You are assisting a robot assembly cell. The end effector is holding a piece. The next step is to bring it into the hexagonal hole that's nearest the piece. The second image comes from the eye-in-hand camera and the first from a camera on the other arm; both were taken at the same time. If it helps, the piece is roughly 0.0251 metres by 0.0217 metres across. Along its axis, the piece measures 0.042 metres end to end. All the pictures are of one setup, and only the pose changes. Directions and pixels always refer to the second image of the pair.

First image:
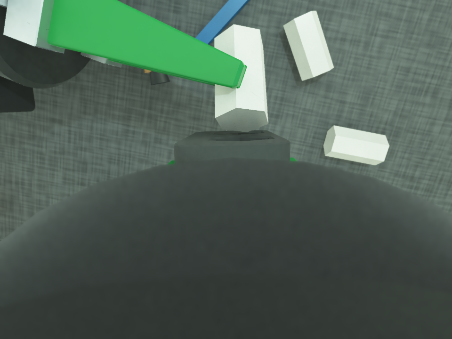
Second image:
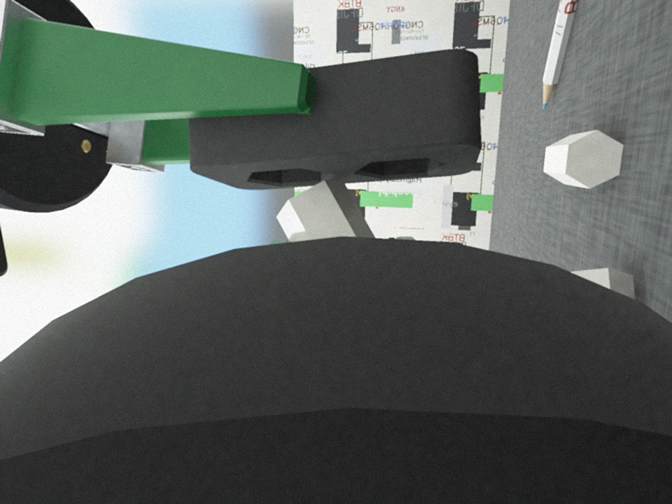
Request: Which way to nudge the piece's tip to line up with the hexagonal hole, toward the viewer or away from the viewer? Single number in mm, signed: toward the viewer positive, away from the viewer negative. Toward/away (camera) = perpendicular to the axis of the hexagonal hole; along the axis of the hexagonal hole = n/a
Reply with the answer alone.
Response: -1

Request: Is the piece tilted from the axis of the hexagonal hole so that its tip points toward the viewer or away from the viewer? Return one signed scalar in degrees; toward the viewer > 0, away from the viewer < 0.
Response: -9

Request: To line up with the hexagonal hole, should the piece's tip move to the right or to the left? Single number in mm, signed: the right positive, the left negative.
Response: -6

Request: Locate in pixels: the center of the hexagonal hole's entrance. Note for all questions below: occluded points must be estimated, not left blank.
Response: (289, 178)

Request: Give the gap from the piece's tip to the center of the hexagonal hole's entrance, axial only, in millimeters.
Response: 7 mm

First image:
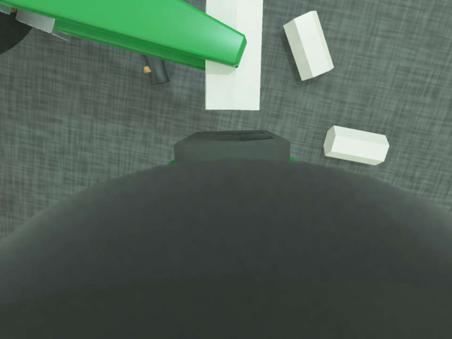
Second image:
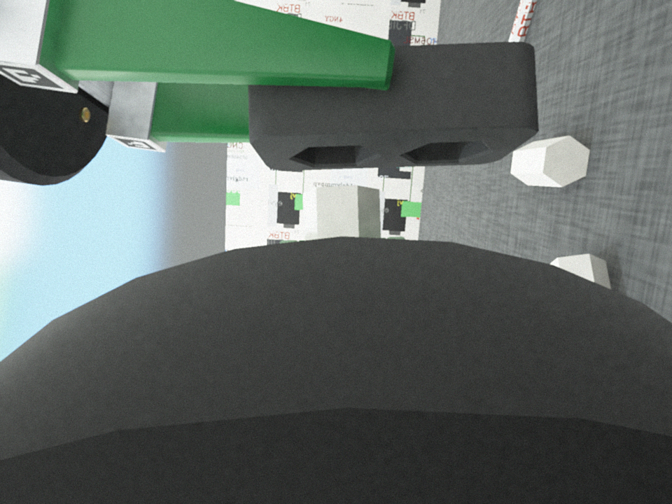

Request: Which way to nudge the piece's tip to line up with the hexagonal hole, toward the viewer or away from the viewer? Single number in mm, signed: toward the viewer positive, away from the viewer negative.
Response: -4

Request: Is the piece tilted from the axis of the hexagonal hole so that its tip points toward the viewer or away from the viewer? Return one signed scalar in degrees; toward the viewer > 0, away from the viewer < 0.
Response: 2

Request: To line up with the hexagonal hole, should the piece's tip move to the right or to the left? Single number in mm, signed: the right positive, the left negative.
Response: -2

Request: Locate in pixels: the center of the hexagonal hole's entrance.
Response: (335, 157)

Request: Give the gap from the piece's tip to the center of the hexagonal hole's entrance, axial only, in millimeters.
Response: 12 mm

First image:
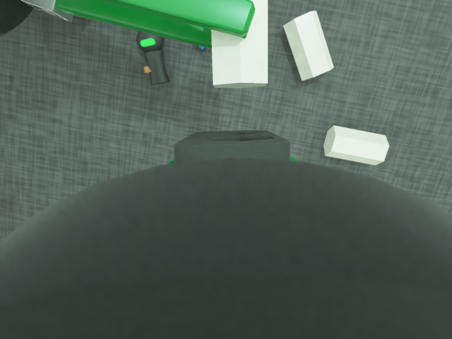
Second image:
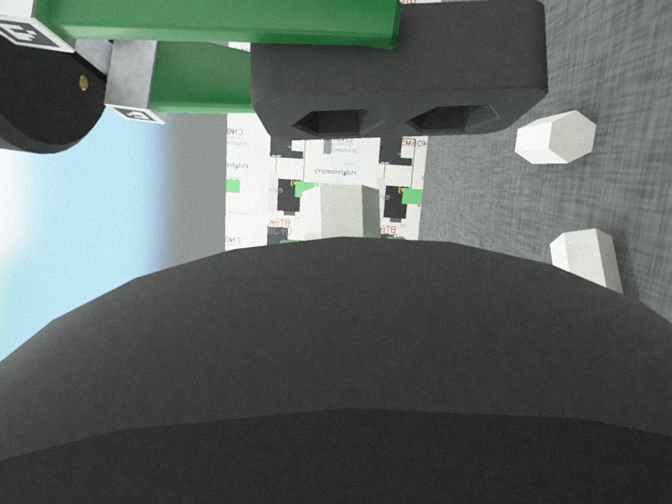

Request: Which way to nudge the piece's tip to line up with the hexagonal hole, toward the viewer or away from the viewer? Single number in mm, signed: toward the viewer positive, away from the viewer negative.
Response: 0

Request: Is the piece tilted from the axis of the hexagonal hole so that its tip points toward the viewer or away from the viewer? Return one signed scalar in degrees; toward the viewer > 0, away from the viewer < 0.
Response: 0

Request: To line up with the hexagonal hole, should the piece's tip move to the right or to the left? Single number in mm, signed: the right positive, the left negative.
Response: 0

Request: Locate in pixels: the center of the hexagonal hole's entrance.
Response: (338, 124)

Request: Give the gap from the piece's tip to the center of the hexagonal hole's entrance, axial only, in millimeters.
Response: 22 mm

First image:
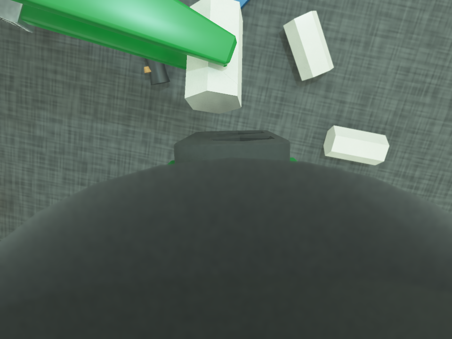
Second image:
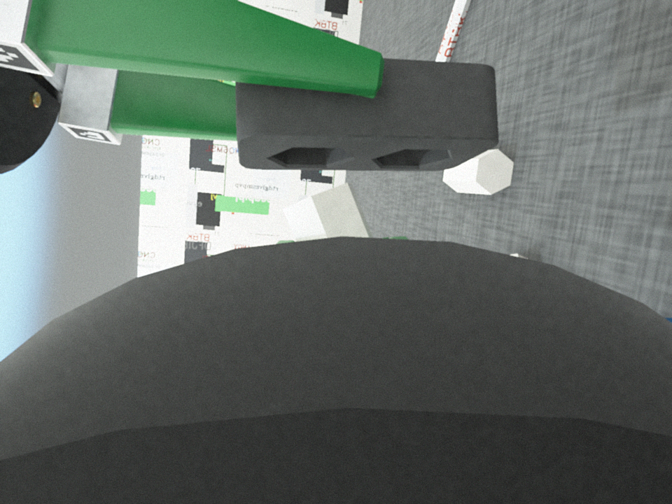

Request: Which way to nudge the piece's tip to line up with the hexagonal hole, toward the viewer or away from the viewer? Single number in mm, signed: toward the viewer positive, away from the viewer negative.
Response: -11

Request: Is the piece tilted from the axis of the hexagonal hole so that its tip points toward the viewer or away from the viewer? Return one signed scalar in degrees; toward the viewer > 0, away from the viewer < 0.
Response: 6

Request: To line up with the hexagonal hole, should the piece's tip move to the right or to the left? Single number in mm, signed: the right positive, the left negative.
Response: -2

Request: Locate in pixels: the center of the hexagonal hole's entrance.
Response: (311, 158)

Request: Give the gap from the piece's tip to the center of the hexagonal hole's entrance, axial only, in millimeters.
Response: 15 mm

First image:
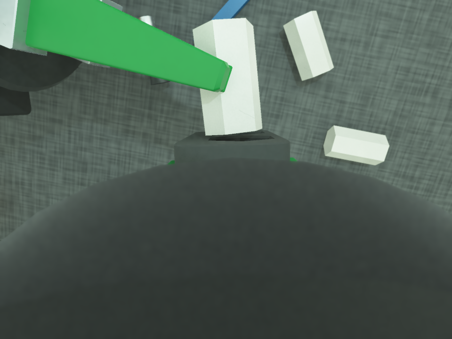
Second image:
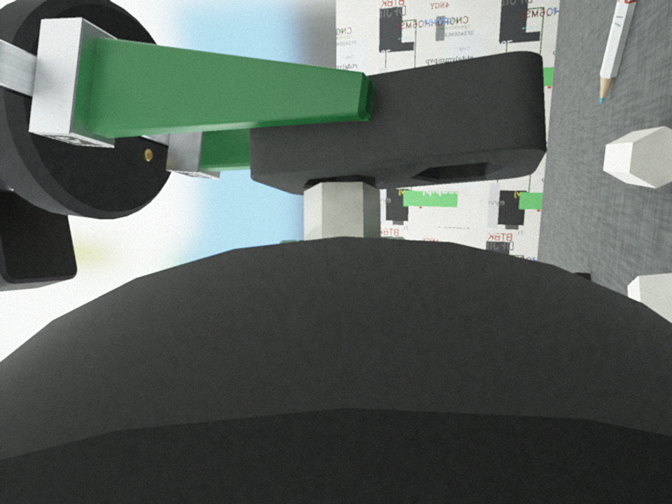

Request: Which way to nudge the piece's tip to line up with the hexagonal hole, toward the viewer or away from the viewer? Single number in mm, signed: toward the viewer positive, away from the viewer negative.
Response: -2

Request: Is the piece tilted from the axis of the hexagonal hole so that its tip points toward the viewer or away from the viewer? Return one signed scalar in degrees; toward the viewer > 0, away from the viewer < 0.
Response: -5

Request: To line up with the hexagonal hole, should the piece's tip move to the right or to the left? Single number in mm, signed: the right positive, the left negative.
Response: 1

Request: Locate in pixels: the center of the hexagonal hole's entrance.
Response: (345, 184)

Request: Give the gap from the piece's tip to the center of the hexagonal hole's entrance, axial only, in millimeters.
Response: 3 mm

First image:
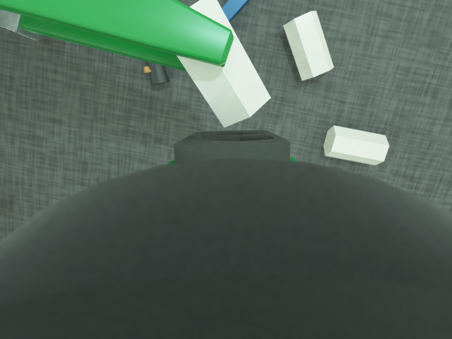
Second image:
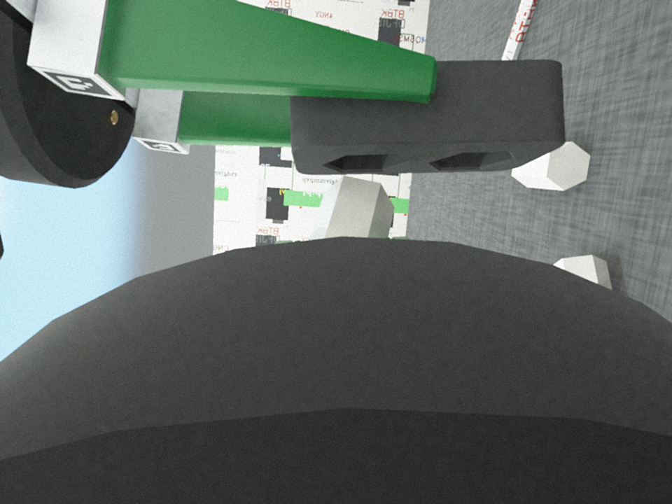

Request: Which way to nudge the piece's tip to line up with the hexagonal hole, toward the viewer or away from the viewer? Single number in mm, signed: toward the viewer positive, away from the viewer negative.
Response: 1

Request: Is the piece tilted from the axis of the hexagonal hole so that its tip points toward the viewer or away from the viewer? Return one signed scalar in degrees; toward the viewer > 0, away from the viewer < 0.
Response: -33

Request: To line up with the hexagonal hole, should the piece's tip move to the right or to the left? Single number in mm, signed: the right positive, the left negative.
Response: 3

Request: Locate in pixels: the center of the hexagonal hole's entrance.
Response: (366, 164)

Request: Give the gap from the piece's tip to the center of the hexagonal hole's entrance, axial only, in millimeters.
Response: 12 mm
